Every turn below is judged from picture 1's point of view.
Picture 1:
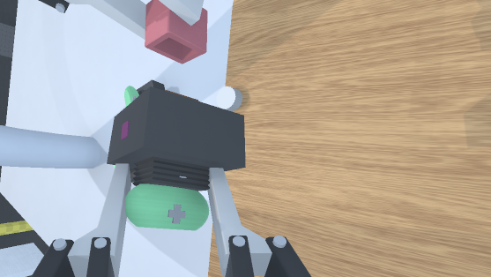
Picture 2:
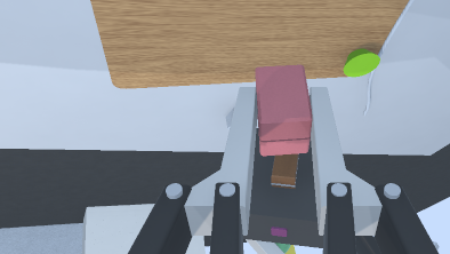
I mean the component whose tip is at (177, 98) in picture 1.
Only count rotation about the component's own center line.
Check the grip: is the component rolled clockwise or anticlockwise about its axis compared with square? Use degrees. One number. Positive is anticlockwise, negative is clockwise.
-29

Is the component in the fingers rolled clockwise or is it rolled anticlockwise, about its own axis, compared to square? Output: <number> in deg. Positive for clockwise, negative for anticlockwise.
29
